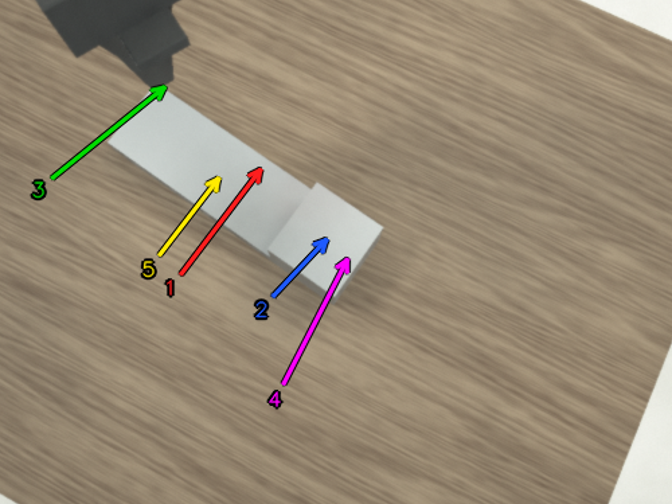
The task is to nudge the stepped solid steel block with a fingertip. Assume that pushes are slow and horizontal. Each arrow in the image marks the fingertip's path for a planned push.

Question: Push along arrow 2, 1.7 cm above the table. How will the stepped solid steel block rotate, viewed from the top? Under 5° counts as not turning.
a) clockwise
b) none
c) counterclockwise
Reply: c
